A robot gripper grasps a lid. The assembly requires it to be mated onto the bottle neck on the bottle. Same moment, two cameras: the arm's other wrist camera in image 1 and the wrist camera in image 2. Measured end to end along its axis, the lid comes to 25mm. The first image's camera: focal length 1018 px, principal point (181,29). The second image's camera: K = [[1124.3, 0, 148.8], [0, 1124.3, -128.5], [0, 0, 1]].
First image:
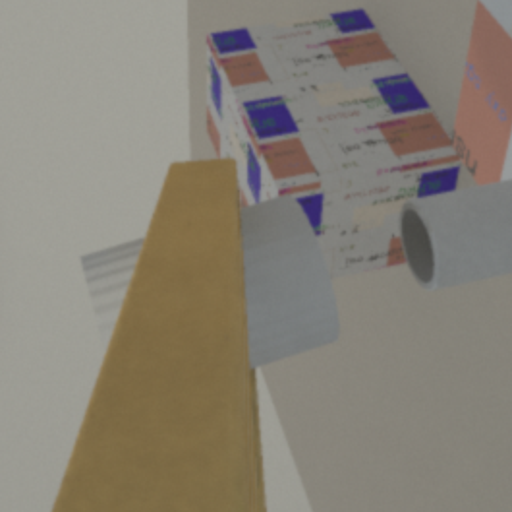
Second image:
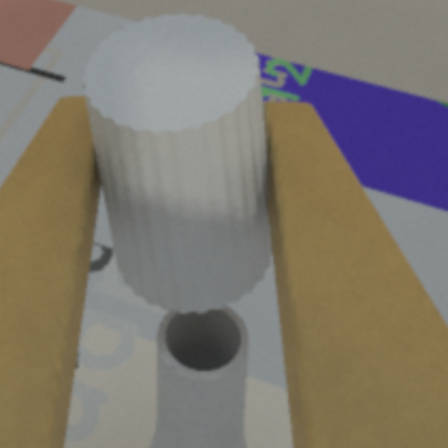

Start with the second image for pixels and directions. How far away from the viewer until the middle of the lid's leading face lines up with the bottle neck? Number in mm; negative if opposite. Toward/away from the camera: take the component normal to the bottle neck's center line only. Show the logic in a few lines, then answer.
The second image: leading end at (194,246), bottle neck at (203,337)
The first image: leading end at (310,266), bottle neck at (417,245)
Let g be the gap along the axis, d the offset away from the second image's camera, and s the offset to the right in the second image
s ≈ -1.2 mm
In the second image it looks 9.0 mm out along the axis: 0.59 g + 0.81 d + 0.01 s = 9.0
In the first image it looks 12.2 mm out along the axis: 0.93 g + 0.3 d - 0.19 s = 12.2
Solving: g = 12.1 mm, d = 2.3 mm
=> -2.3
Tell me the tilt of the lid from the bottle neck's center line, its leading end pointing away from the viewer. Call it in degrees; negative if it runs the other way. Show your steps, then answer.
If it were straight, the lid would be seen about 40° from end-on
It's seen about 41° from end-on
Its back end leans 41 - 40 = 1° away from the viewer, so its leading end points toward the viewer
=> -1
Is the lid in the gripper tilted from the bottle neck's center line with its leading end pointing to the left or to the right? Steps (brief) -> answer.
Leading end at (194,246)
20 mm back along its center line: (175,106)
If it were straight, that would be at (198,107)
The difference has a component of 22.7 px to the left
At about 10.23 px/mm, that's 22.7 / 10.23 = 2.2 mm
Its back end leans asin(2.2 / 20) = 6° that way, so its leading end points to the right
=> Right
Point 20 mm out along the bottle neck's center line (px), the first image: (248,281)
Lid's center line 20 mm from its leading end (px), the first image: (141,319)
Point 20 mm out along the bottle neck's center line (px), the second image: (207,211)
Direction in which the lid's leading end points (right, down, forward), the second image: [0.11, 0.85, 0.51]
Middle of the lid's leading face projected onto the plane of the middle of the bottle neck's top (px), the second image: (192,319)
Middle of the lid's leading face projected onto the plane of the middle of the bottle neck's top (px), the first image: (409,245)
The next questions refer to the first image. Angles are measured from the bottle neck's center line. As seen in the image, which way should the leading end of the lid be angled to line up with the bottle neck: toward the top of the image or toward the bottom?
bottom
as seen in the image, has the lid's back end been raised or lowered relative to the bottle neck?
it's been lowered.
